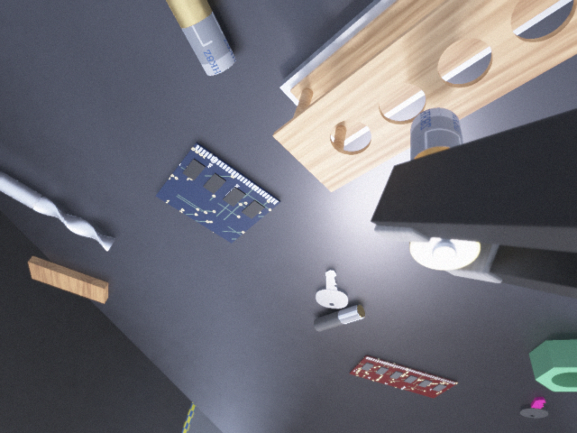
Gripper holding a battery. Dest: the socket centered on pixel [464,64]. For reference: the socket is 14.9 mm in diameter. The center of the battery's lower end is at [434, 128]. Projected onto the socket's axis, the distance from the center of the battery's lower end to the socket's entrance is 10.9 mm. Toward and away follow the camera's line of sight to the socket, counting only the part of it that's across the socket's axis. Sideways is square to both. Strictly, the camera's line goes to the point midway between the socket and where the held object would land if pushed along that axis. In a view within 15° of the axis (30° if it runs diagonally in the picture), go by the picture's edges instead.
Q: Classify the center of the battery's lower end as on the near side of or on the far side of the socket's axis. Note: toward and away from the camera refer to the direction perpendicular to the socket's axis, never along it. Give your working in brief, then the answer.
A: Leading end at [434, 128], socket at [464, 64]
Gap along the axis ≈ 10.9 mm
Pushed straight in, it lands at [432, 109]
Its miss has a component of 34.7 px to the far side
Scale that way ≈ 2.92 px/mm
Offset = 34.7 / 2.92 = 11.9 mm
Final answer: Far side

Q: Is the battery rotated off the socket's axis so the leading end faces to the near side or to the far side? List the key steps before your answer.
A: If it were straight, the battery would be seen about 33° from end-on
It's seen about 31° from end-on
Its back end leans 33 - 31 = 2° to the near side, so its leading end points to the far side
Final answer: Far side

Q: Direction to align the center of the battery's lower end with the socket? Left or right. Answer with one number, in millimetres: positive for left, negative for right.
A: -11.4

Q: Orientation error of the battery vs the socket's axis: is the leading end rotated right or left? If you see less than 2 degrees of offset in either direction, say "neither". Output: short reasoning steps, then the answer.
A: Leading end at [434, 128]
50 mm back along its center line: [444, 249]
If it were straight, that would be at [451, 254]
The difference has a component of 5.8 px left
At about 4.95 px/mm, that's 5.8 / 4.95 = 1.2 mm
Its back end leans asin(1.2 / 50) = 1° that way, so its leading end points right
Final answer: neither
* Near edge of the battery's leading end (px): [430, 107]
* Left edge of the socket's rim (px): [438, 72]
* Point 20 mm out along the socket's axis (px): [474, 97]
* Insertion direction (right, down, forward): [0.19, -0.70, 0.69]
